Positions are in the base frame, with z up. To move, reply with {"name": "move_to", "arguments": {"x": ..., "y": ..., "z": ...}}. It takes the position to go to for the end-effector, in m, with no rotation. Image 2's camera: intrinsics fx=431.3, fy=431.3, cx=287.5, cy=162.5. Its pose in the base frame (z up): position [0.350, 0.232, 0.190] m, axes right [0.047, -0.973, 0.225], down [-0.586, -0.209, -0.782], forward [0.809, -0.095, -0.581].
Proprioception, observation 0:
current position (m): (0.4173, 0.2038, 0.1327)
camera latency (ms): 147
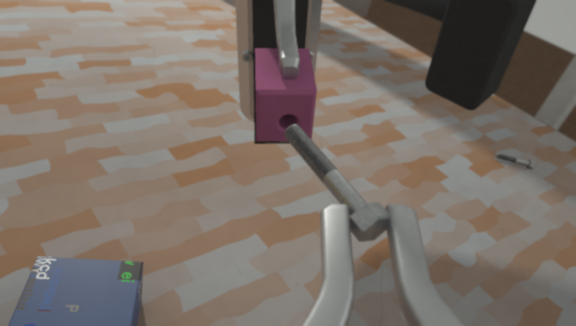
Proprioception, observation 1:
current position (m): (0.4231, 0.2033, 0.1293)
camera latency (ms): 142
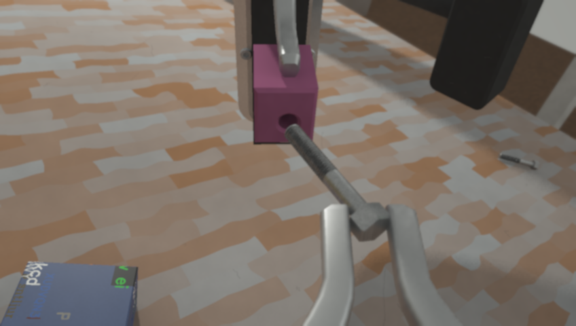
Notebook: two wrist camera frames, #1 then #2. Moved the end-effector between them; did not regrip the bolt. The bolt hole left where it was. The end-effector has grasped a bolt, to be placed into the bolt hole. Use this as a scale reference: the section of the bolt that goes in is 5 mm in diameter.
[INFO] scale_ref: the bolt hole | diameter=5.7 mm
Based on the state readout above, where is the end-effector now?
(0.4231, 0.2033, 0.1293)
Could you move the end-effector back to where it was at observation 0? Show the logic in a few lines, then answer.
Now at (0.4231, 0.2033, 0.1293)
Move by (-0.0058, 0.0005, 0.0034)
x: 0.4231 - 0.0058 = 0.4173
y: 0.2033 + 0.0005 = 0.2038
z: 0.1293 + 0.0034 = 0.1327
Final answer: {"name": "move_to", "arguments": {"x": 0.4173, "y": 0.2038, "z": 0.1327}}
